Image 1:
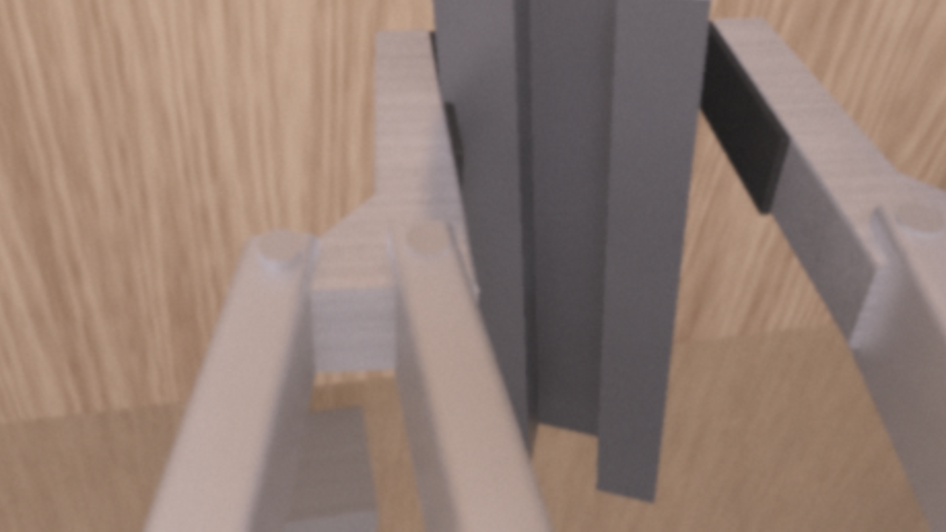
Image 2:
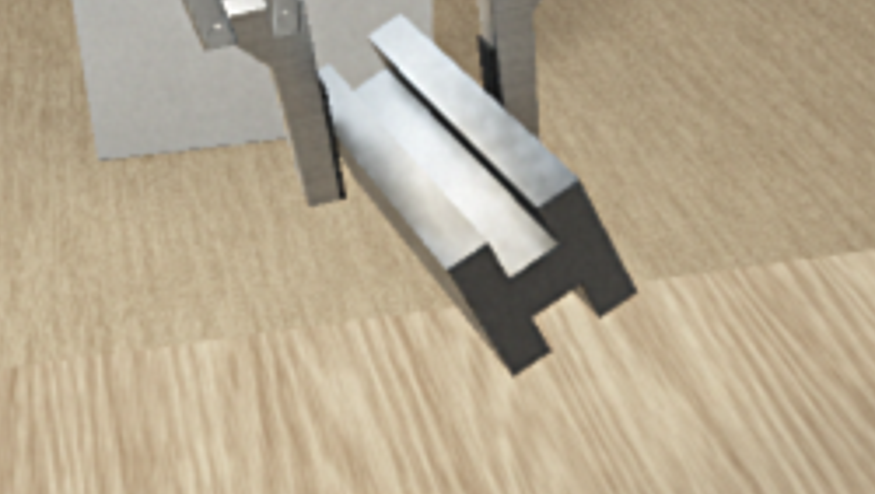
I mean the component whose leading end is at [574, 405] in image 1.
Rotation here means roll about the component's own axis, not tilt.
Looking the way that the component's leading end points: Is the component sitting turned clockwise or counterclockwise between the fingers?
clockwise
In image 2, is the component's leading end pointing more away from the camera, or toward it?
toward
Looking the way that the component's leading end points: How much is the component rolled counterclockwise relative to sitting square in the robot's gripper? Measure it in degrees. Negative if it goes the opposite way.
-21
